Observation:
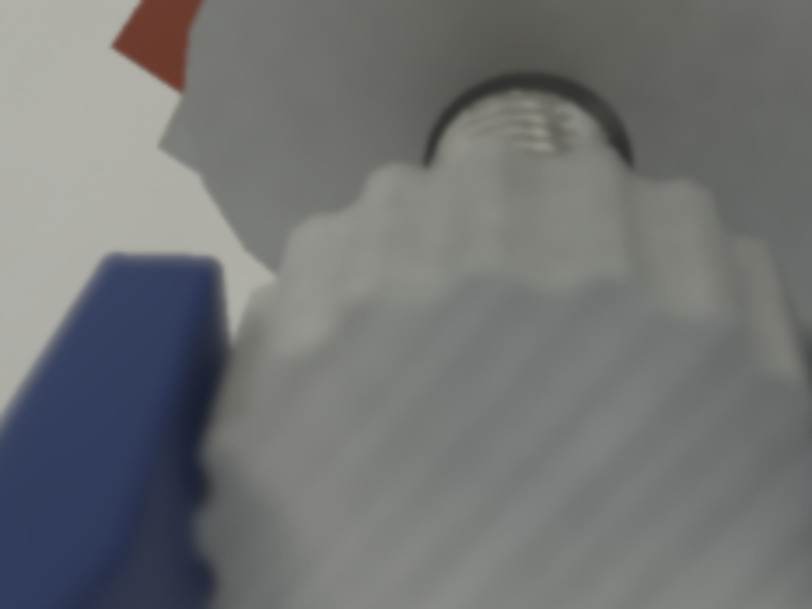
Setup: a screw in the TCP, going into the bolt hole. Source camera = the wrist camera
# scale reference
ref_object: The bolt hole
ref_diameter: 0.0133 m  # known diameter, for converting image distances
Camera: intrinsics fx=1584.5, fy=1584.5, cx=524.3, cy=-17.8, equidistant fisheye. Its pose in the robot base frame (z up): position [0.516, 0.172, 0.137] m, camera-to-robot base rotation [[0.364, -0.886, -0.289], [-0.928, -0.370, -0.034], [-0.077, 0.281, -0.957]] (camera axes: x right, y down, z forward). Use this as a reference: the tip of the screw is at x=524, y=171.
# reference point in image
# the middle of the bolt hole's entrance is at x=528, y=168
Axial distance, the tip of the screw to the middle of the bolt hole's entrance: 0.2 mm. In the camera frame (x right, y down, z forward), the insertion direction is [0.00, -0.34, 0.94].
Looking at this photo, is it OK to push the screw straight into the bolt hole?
Yes. It's lined up and straight, so guide it straight in.

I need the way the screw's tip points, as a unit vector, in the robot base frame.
[0.03, 0.09, -1.00]

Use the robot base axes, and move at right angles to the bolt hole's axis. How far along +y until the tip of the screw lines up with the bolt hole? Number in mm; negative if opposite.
-0.2

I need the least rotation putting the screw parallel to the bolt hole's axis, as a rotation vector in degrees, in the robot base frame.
[0, 0, 0]

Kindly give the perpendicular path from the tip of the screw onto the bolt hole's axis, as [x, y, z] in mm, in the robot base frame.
[0.2, -0.2, 0.0]

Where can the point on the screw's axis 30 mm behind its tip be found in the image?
x=524, y=457

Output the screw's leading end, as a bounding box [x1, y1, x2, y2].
[434, 88, 615, 250]

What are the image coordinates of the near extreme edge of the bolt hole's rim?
x=527, y=71

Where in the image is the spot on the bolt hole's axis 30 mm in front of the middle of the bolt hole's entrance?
x=532, y=452

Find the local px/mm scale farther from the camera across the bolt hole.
14.1

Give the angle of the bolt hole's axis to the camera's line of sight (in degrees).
26°

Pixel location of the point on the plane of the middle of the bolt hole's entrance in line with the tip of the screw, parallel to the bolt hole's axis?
x=524, y=170
